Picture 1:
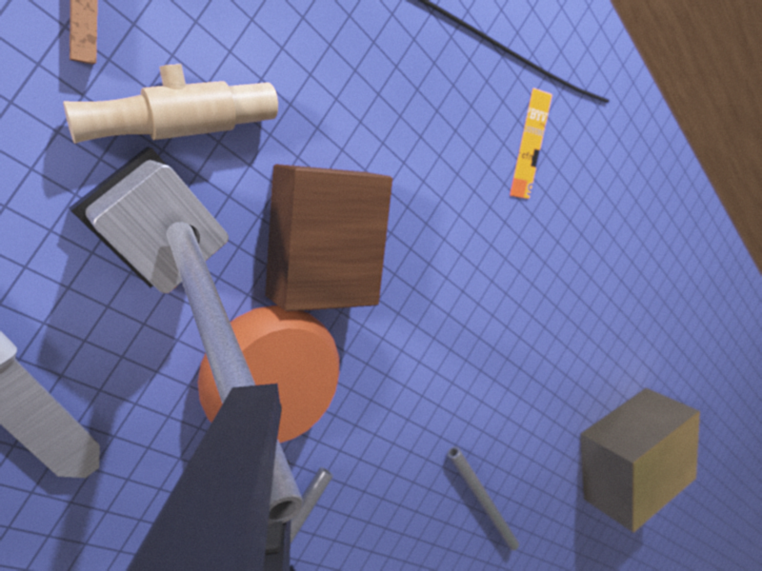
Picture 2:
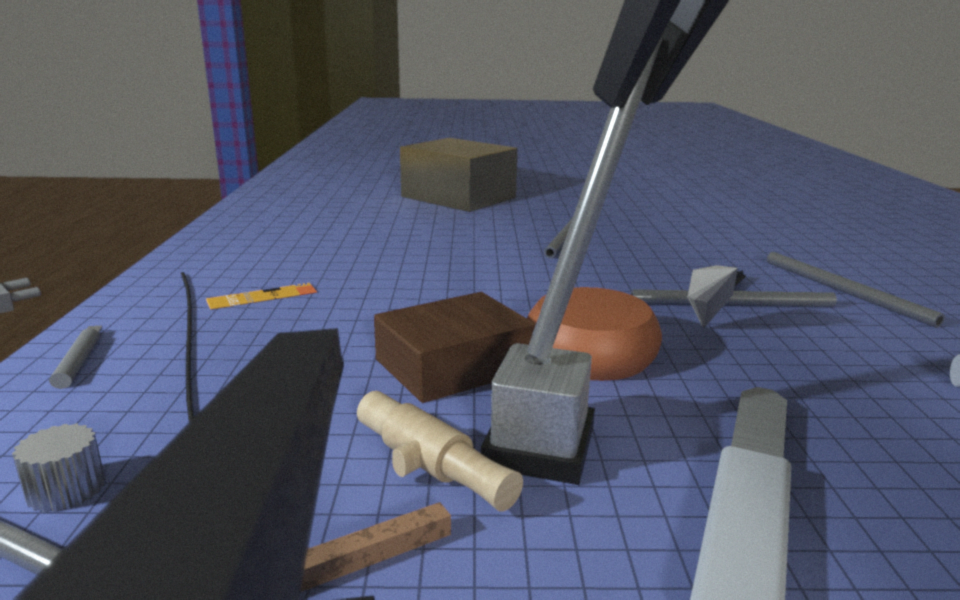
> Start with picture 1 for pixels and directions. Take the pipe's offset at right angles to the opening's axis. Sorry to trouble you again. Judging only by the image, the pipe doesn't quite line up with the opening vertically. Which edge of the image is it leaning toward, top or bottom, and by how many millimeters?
Top, 2.6 mm
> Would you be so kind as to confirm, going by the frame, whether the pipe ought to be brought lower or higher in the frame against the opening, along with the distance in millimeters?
Lower, 2.6 mm
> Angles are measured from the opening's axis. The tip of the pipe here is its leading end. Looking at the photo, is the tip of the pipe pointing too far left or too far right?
It's pointing too far right.
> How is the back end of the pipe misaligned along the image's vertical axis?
Tilted down
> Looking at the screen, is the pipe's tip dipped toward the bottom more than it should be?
No
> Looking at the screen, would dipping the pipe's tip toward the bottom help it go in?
Yes
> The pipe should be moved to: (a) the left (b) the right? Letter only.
b
